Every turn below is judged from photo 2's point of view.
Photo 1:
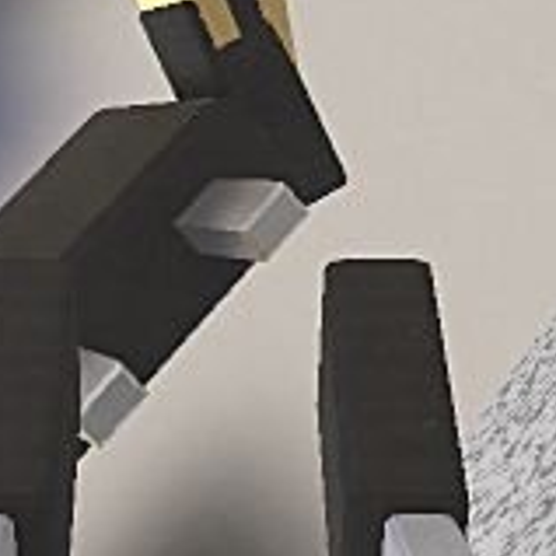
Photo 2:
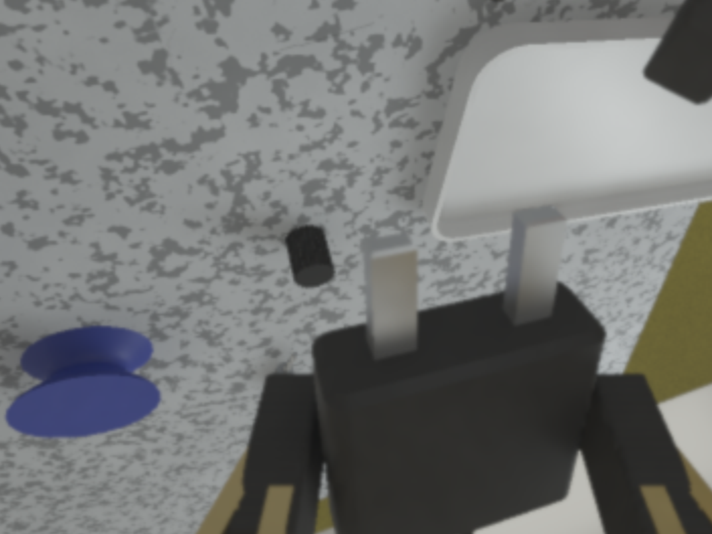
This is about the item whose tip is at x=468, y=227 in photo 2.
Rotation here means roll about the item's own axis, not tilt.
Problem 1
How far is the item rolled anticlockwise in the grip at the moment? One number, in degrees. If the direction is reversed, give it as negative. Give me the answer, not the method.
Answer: 18
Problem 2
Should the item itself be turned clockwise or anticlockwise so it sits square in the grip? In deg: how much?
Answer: clockwise, 18°
